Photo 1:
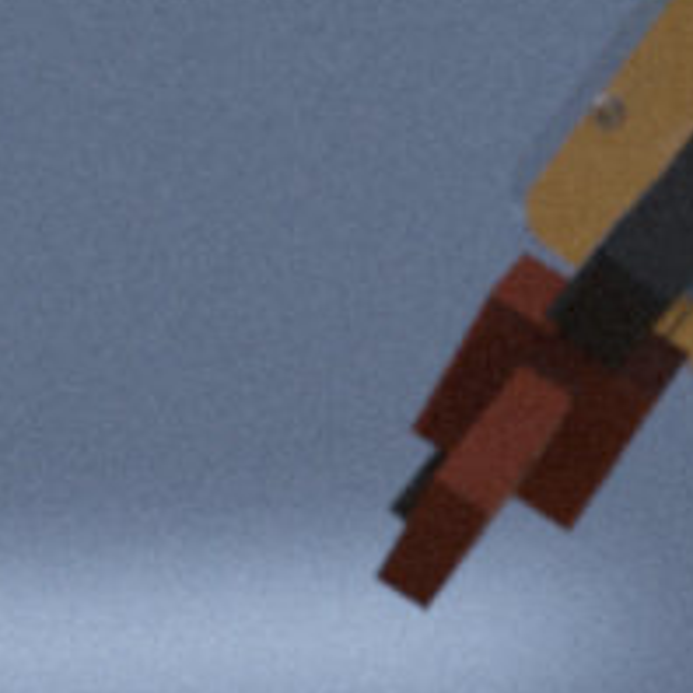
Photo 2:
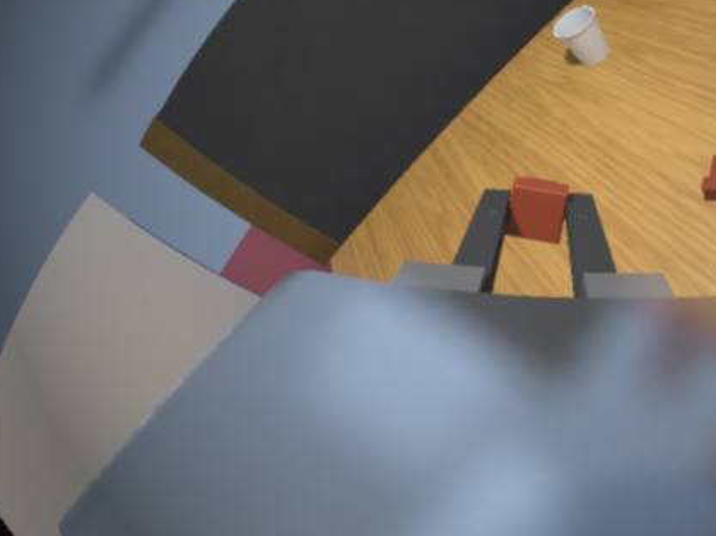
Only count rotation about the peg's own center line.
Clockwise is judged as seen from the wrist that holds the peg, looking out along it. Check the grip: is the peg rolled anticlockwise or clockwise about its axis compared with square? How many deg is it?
Clockwise, 6°
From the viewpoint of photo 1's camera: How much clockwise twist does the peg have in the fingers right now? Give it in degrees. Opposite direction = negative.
-6
